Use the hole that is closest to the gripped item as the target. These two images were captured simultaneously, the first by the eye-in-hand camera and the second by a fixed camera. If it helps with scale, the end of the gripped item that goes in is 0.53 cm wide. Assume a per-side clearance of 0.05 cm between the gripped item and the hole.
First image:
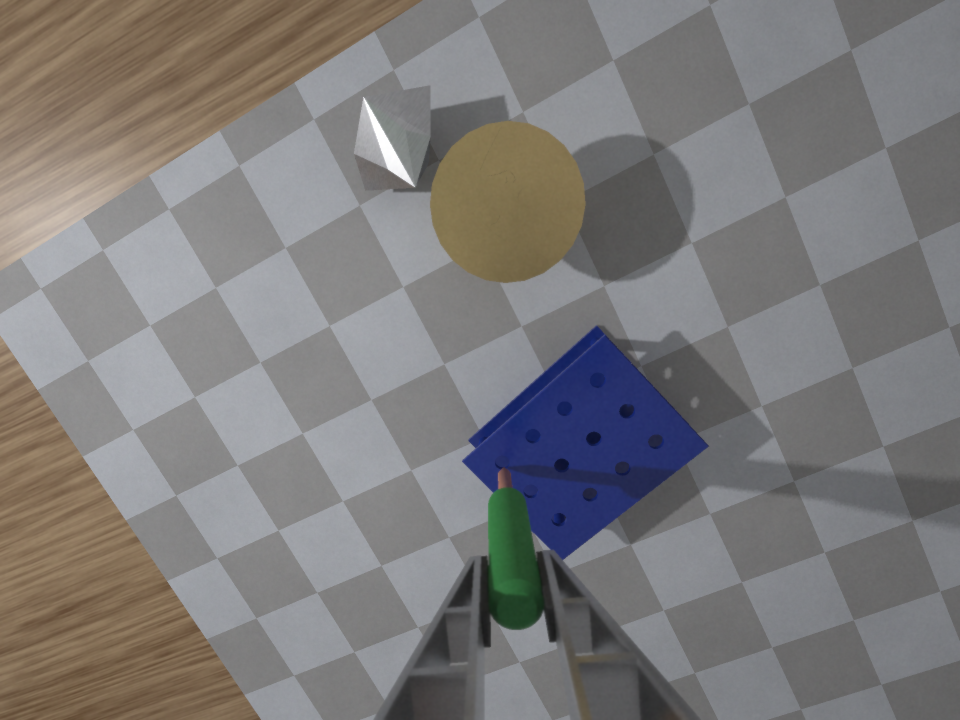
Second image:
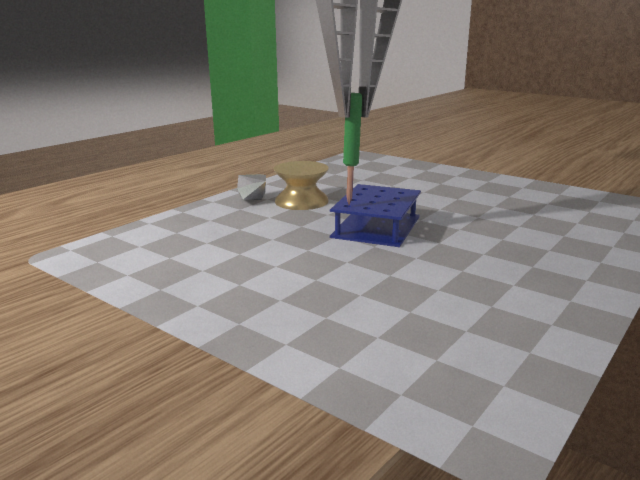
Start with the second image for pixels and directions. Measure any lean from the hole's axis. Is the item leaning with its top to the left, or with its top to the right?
Top to the right

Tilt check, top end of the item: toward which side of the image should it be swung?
Left

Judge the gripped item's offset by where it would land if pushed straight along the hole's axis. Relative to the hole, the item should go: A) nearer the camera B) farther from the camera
B

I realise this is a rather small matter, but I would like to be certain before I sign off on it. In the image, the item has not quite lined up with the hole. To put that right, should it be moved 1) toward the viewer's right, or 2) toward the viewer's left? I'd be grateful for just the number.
2

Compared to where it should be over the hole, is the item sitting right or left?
right

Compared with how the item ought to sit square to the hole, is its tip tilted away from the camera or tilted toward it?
Toward it
